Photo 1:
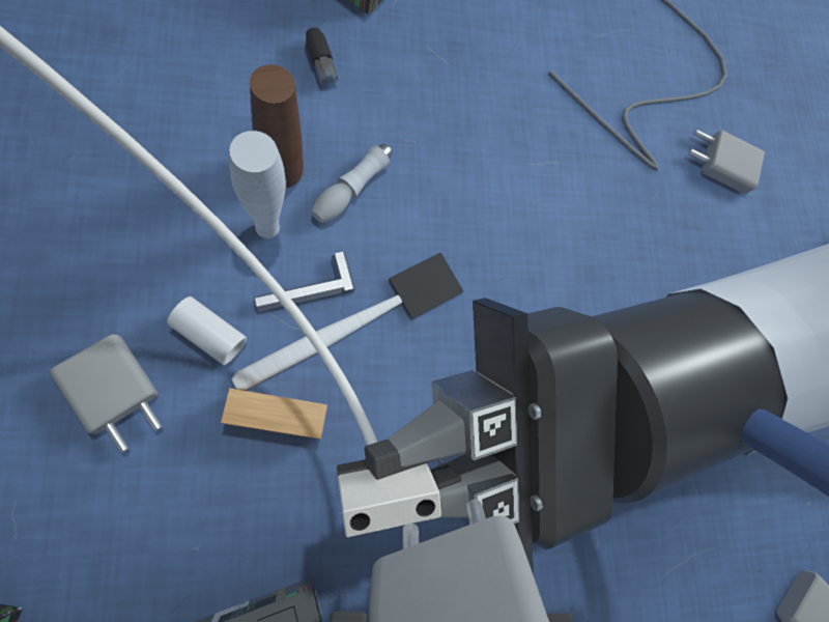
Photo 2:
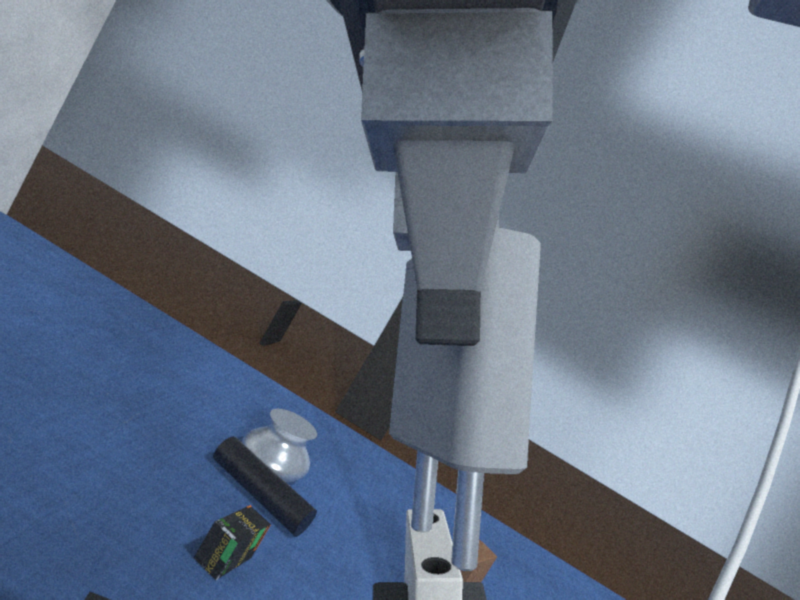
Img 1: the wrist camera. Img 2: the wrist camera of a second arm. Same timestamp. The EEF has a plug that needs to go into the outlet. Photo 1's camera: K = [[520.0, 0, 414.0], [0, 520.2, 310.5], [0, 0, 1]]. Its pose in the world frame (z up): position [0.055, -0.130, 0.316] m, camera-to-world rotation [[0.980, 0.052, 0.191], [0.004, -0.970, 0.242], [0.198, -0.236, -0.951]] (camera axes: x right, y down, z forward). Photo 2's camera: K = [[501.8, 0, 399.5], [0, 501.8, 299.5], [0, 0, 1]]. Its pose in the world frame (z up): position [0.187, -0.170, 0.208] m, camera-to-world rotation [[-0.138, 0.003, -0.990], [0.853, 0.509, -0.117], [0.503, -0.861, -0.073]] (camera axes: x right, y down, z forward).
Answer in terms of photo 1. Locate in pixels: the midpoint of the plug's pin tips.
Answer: (442, 517)
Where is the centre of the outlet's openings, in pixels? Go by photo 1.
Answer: (393, 514)
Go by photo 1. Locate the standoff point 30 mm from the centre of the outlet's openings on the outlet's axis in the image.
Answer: (416, 597)
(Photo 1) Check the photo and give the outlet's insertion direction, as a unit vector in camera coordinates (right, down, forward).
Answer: [-0.21, -0.26, 0.94]
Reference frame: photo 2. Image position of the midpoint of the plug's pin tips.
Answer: (440, 546)
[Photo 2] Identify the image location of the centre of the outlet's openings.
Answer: (431, 539)
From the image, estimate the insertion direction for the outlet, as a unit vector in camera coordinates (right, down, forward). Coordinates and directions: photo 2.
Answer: [-0.03, 1.00, 0.05]
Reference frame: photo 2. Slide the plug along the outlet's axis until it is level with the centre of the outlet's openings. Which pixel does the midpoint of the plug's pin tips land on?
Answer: (439, 576)
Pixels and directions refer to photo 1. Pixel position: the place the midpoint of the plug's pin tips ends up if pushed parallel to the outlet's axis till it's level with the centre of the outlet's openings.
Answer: (437, 504)
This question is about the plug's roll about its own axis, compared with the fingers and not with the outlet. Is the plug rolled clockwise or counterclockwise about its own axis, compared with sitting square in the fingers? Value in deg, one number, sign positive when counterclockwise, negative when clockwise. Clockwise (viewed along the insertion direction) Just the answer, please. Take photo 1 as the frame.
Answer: 24
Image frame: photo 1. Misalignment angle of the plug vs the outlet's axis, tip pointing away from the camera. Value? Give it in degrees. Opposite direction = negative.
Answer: 7
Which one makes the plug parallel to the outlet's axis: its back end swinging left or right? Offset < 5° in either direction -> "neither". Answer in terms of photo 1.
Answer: right
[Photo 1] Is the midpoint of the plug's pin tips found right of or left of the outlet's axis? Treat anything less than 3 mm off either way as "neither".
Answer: right
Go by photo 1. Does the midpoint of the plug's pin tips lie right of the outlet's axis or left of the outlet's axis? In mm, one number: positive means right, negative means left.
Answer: 12.7
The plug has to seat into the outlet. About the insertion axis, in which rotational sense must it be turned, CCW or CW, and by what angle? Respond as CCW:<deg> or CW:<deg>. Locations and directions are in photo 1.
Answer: CW:17
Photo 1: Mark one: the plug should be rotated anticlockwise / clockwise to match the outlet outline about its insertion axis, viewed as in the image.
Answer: clockwise
